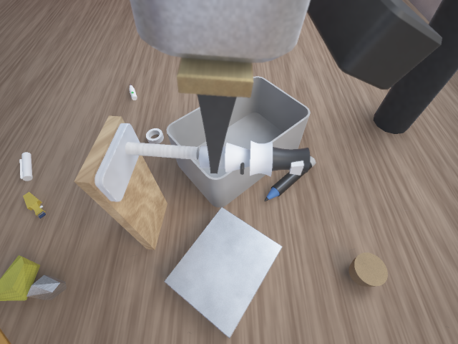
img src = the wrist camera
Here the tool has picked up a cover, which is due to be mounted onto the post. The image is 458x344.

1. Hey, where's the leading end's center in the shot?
[201, 156]
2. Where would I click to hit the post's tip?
[197, 153]
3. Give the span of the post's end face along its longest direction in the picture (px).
13
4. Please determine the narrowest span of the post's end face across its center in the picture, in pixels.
3
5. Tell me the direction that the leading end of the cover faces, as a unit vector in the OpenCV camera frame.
[-0.99, -0.03, 0.10]
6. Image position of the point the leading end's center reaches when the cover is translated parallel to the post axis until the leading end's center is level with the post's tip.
[197, 156]
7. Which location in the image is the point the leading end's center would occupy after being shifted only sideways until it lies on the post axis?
[201, 153]
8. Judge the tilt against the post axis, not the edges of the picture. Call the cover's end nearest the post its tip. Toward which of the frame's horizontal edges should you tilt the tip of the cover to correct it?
Toward the top edge
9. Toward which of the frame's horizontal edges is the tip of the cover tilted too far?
Toward the bottom edge
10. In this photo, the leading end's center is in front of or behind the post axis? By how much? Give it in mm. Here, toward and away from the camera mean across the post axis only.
Can't tell exactly from this view: somewhere between 14.0 mm in front and 2.0 mm behind. I'd look again from closer, or from another side.
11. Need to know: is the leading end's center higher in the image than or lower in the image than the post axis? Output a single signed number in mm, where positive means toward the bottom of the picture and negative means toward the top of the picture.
2.5
